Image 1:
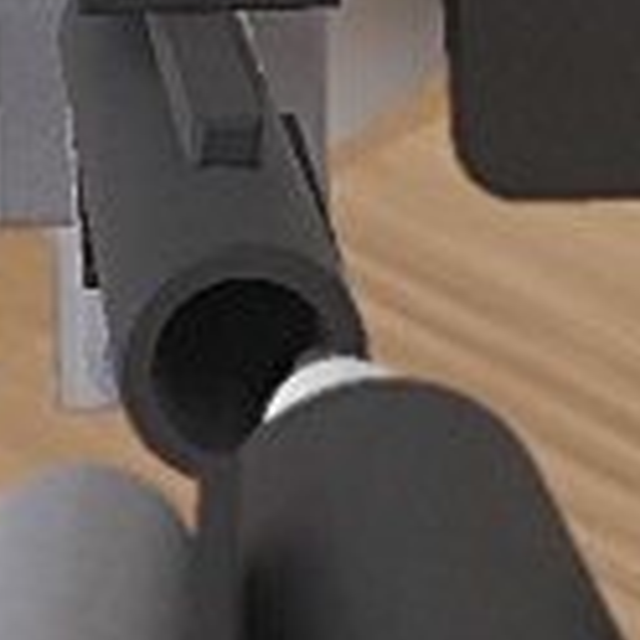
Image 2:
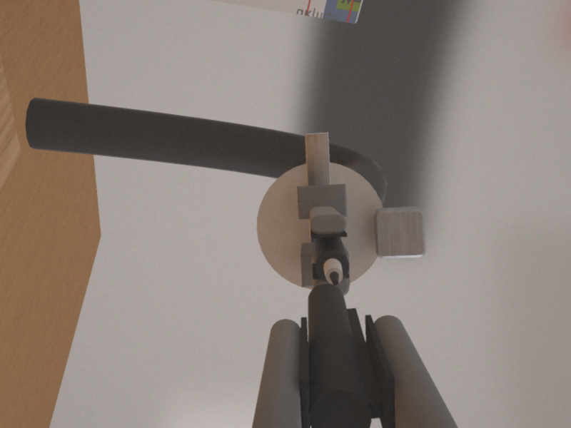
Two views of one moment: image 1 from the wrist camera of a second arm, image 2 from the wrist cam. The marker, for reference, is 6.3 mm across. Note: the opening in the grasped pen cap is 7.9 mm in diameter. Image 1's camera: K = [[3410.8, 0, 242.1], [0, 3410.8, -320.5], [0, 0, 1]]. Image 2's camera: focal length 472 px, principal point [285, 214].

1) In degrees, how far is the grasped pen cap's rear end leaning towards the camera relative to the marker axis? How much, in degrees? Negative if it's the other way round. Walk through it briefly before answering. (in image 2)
Leading end at [326, 300]
50 mm back along its center line: [337, 393]
If it were straight, that would be at [337, 393]
The difference has a component of 0.0 px closer to the camera
At about 4.87 px/mm, that's 0.0 / 4.87 = 0.0 mm
Its rear end leans asin(0.0 / 50) = 0° that way
Answer: 0
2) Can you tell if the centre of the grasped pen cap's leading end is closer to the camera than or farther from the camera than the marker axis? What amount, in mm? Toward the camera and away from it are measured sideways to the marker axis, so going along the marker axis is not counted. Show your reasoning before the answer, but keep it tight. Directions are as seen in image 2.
Image 2: leading end at [326, 300], marker at [335, 282]
Image 1: leading end at [244, 368], marker at [318, 370]
Let g be the gap along the axis, d the offset away from image 2's camera, and s the offset to the right in image 2
s ≈ -3.7 mm
In image 2 it looks 4.7 mm out along the axis: 0.32 g + 0.95 d + 0.04 s = 4.7
In image 1 it looks -2.9 mm across the axis (right is positive): -0.91 d + 0.41 s = -2.9
Solving: g = 10.6 mm, d = 1.5 mm
Answer: 1.5 mm farther
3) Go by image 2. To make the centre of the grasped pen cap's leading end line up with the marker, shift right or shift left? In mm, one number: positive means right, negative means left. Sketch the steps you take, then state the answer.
Leading end at [326, 300], marker at [335, 282]
Gap along the axis ≈ 10.6 mm
Pushed straight on, it lands at [324, 288]
Its miss has a component of 11.7 px left
Scale that way ≈ 3.18 px/mm
Offset = 11.7 / 3.18 = 3.7 mm
Answer: 3.7
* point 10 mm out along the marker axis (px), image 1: [290, 290]
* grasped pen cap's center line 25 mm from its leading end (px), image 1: [195, 198]
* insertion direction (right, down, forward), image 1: [0.10, 0.14, -0.99]
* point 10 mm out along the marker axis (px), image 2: [337, 293]
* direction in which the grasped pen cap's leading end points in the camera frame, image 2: [0.04, -0.17, 0.98]
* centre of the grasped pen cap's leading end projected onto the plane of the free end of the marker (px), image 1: [270, 459]
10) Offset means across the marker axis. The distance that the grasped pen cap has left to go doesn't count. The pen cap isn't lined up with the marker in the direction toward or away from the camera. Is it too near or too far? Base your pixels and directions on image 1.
Too far
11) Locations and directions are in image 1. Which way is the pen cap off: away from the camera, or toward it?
away
